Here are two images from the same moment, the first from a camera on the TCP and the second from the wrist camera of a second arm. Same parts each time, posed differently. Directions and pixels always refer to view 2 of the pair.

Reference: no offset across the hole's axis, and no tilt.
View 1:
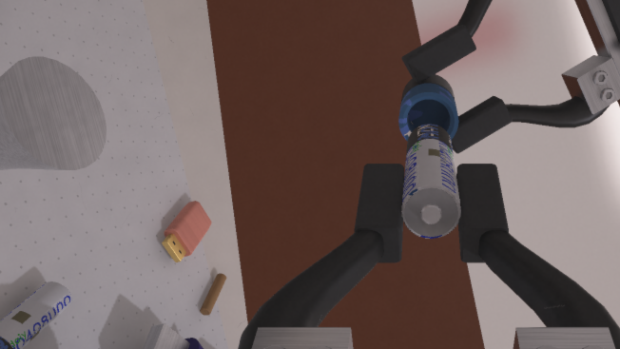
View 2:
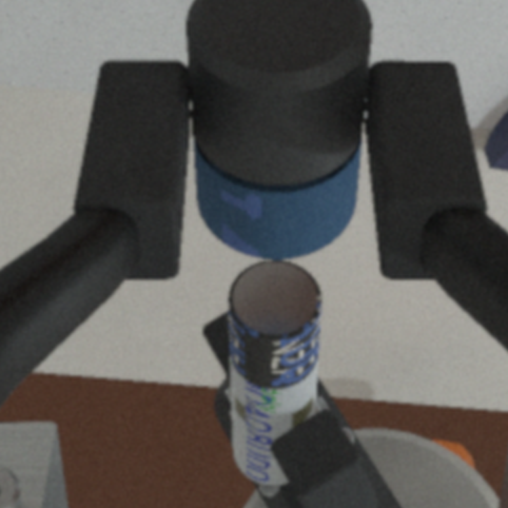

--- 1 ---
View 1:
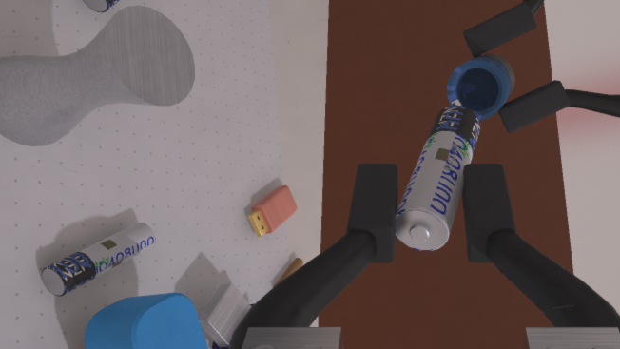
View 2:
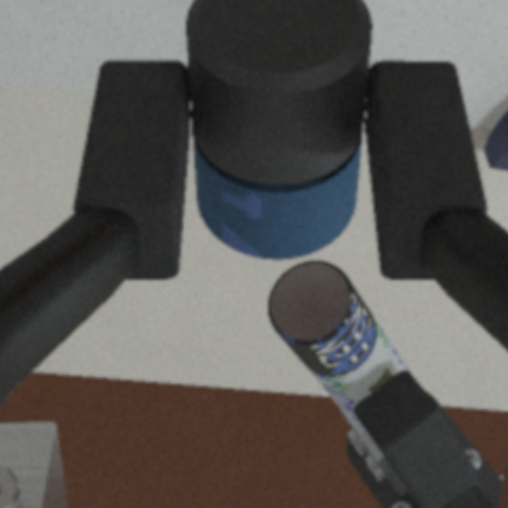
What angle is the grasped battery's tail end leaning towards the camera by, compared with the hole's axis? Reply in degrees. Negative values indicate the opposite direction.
-10
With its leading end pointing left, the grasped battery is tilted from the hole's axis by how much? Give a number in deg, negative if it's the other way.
18
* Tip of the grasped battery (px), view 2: [309, 301]
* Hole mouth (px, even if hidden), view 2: [276, 193]
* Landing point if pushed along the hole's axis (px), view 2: [316, 173]
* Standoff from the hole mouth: 32.2 mm

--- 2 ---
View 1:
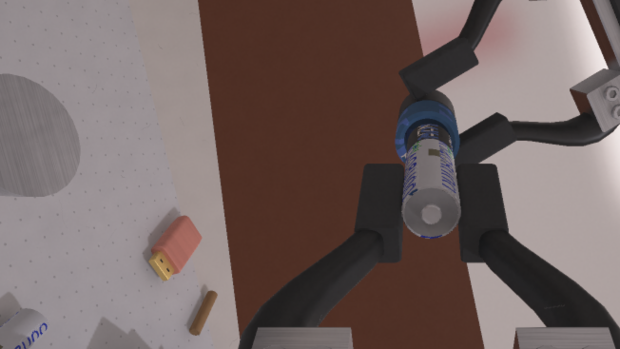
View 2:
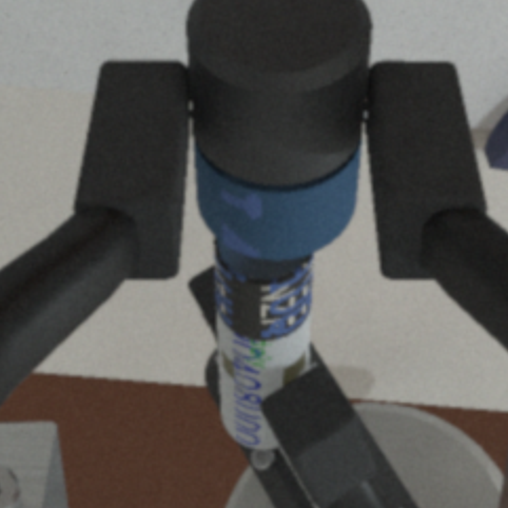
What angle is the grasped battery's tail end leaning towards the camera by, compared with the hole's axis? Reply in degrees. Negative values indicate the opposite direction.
0
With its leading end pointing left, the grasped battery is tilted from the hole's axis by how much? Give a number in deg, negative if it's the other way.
0
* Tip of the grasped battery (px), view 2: [264, 240]
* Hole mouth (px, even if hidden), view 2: [276, 193]
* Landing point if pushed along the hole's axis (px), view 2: [264, 202]
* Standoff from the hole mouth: 8.8 mm

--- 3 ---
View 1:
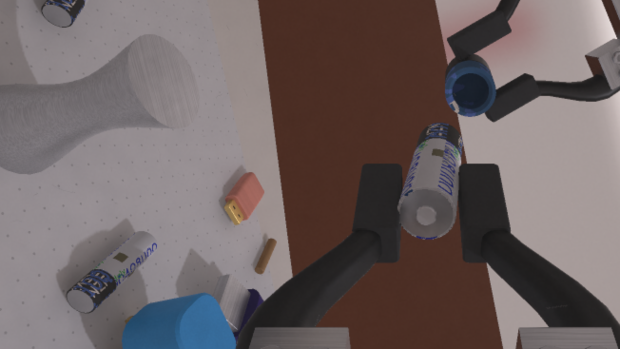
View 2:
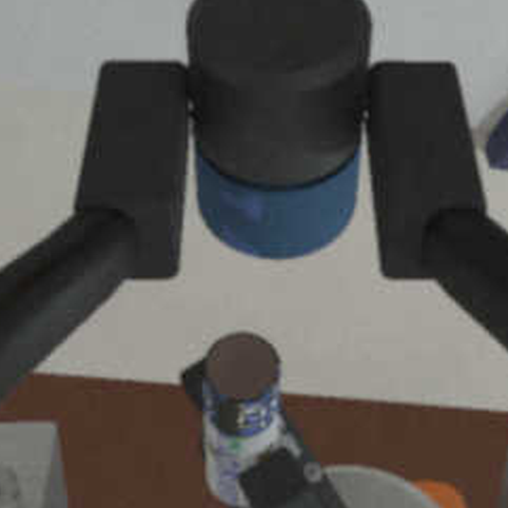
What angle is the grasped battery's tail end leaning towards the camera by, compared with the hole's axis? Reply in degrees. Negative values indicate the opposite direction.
-3
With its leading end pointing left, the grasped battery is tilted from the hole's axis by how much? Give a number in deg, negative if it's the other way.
-1
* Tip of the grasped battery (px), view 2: [242, 366]
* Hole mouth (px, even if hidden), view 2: [276, 193]
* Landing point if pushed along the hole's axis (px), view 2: [236, 130]
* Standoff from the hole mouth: 66.0 mm

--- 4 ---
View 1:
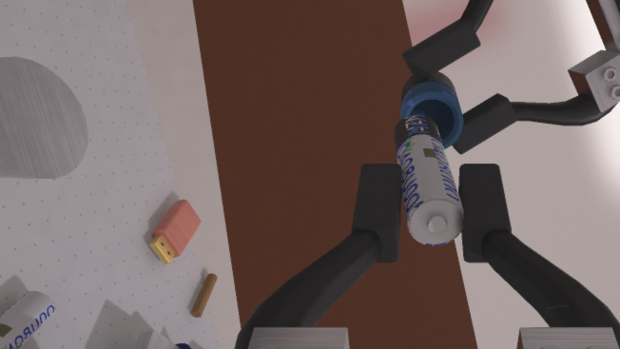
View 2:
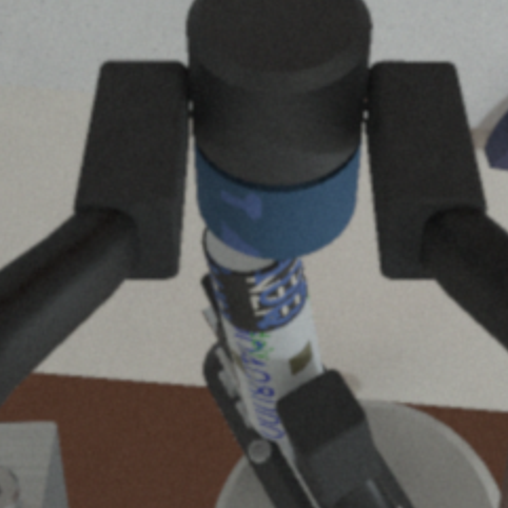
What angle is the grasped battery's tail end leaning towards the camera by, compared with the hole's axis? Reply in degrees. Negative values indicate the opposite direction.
2
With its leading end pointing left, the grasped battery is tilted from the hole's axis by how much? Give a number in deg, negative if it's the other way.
8
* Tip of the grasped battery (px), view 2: [248, 235]
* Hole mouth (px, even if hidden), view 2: [276, 193]
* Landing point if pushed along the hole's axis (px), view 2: [247, 168]
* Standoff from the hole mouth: 15.8 mm

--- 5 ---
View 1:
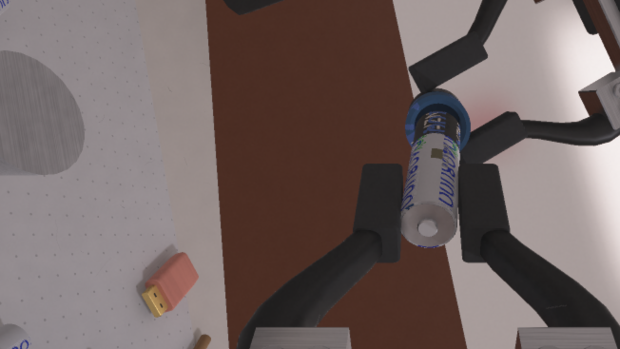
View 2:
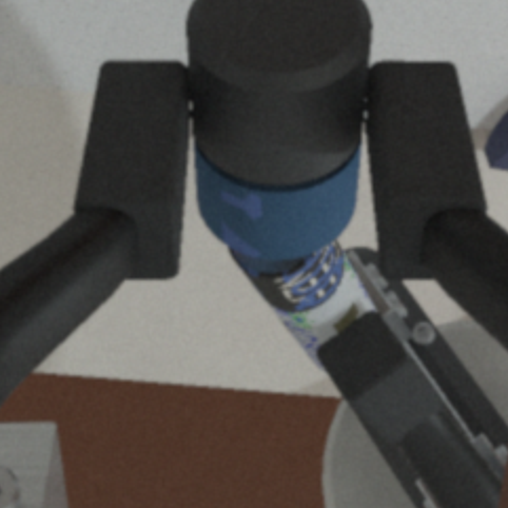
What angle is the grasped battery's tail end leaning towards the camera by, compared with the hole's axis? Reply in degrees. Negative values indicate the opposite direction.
-13
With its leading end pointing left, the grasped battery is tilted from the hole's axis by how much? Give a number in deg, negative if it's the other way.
15
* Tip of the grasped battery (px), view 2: [273, 229]
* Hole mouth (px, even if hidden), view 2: [276, 193]
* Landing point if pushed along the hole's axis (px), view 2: [274, 192]
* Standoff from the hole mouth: 8.6 mm
